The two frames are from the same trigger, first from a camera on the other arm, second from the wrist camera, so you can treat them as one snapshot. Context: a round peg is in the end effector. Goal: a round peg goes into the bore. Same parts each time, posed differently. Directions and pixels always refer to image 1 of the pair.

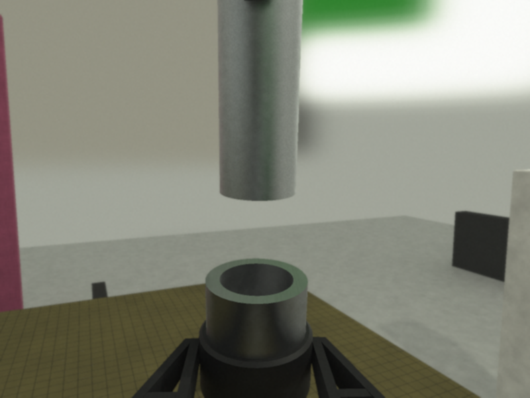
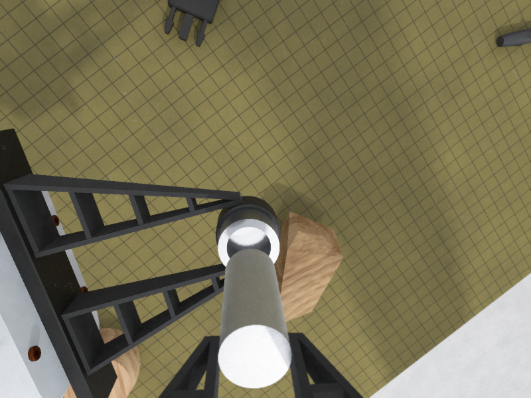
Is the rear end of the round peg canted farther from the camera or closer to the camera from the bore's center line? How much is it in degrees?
0°
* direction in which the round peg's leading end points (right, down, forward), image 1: [-0.02, 0.97, 0.24]

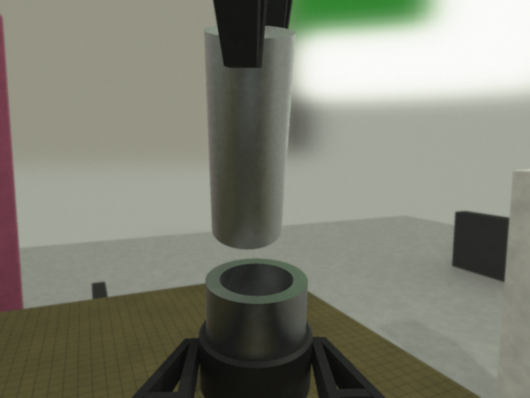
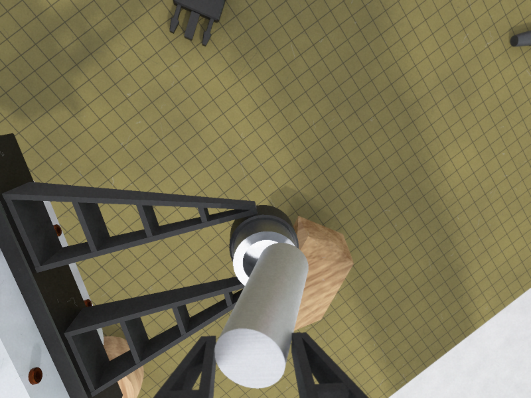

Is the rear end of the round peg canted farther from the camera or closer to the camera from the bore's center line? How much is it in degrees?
17° closer
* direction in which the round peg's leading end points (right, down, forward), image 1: [-0.04, 0.86, 0.51]

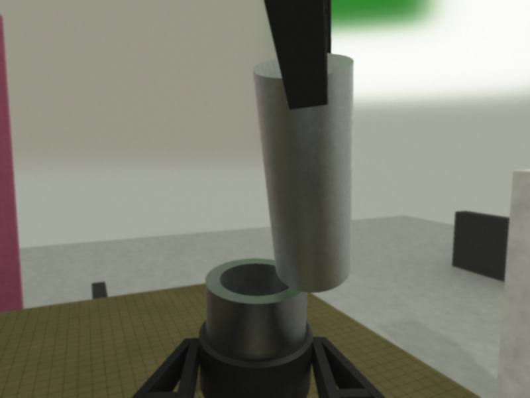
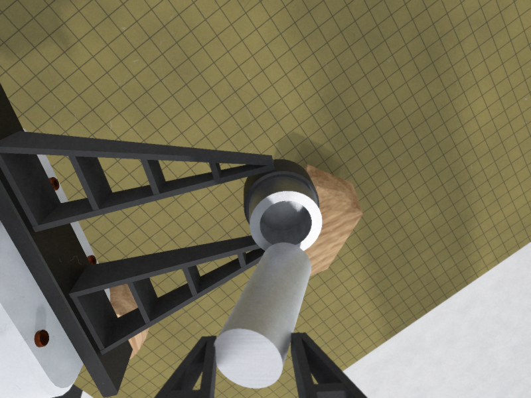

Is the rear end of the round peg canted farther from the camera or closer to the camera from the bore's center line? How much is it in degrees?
18° closer
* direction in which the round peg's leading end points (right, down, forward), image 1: [0.10, 0.85, 0.52]

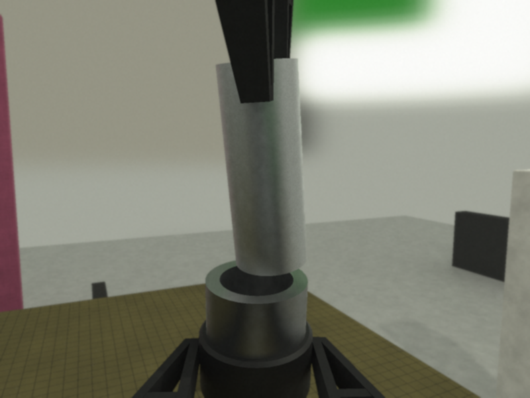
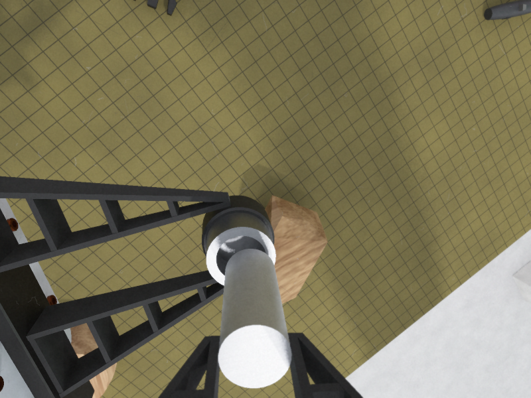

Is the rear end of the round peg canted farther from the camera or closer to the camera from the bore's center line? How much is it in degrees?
3° closer
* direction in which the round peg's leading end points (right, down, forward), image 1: [0.07, 0.95, 0.29]

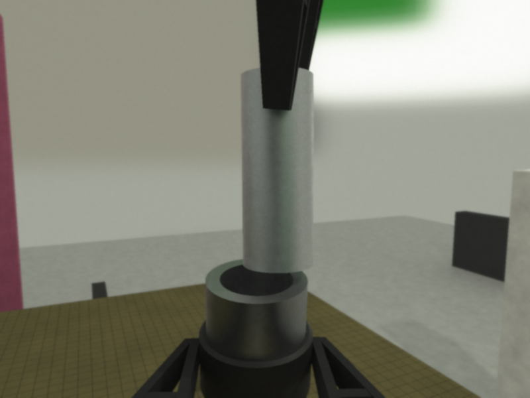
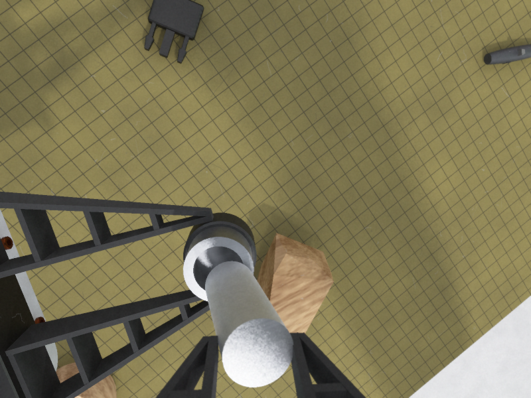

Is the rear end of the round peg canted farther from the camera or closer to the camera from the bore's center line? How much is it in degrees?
10° farther
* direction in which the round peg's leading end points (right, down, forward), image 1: [0.01, 1.00, 0.08]

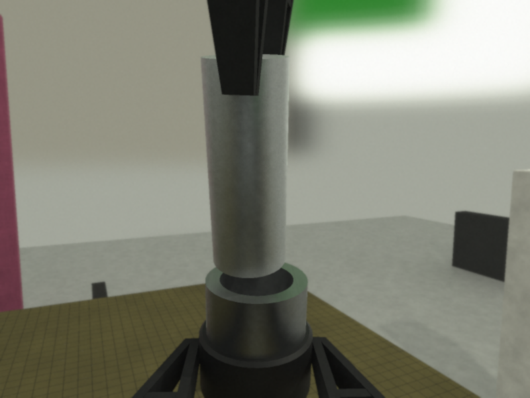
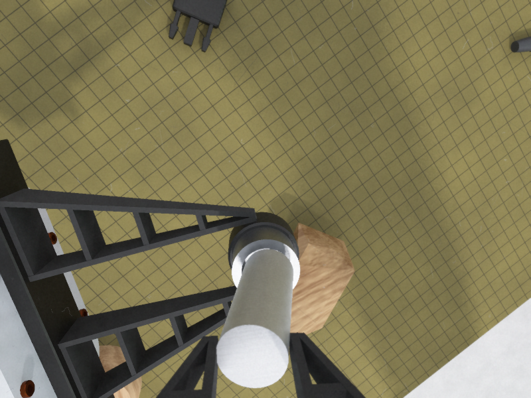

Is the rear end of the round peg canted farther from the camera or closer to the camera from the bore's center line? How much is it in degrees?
9° closer
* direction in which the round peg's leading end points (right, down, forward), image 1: [0.00, 0.92, 0.39]
